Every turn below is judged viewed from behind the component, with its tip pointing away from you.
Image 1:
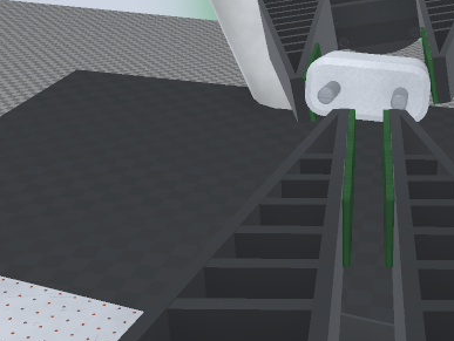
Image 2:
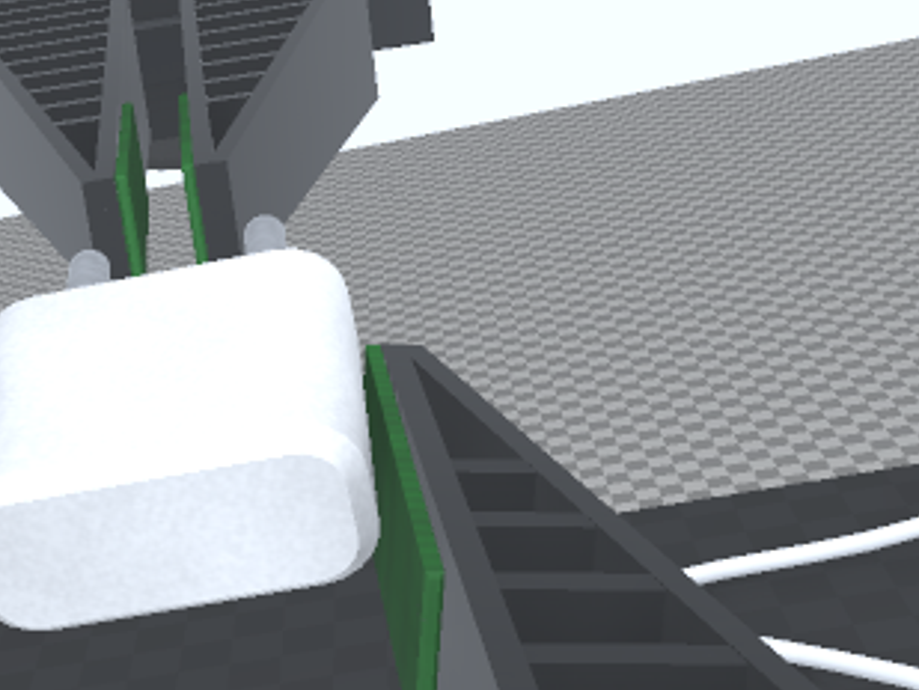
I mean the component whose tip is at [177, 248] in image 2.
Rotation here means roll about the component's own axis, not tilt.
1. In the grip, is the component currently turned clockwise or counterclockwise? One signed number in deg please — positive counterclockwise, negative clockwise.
+14
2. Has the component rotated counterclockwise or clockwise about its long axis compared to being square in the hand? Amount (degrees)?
Counterclockwise, 14°
